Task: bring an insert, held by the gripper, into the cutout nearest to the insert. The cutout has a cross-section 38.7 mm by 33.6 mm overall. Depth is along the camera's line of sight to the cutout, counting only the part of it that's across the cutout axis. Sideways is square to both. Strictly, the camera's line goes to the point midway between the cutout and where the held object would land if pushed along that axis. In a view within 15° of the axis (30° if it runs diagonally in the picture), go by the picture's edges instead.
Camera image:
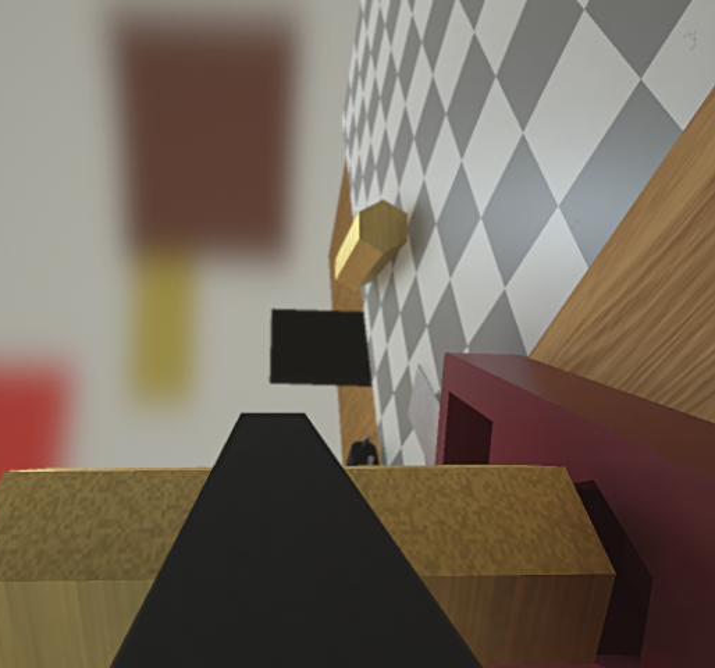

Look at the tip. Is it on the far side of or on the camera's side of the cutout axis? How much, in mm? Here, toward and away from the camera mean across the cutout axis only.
Camera's side, 4.3 mm
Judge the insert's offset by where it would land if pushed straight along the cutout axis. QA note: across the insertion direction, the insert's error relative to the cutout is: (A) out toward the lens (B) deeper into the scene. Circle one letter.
A
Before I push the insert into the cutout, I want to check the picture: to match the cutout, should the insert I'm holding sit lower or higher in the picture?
lower
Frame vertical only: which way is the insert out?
Toward the top
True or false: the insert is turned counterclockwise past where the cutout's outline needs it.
False
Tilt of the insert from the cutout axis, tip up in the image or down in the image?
Up
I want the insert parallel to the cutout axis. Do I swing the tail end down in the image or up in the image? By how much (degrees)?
Up, 2°
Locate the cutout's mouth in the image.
(582, 569)
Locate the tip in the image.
(548, 550)
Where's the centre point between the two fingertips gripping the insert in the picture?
(272, 523)
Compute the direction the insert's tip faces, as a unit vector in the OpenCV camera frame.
[1.00, 0.00, 0.02]
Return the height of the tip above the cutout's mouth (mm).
8.6 mm
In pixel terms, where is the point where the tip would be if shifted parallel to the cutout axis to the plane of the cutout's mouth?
(591, 551)
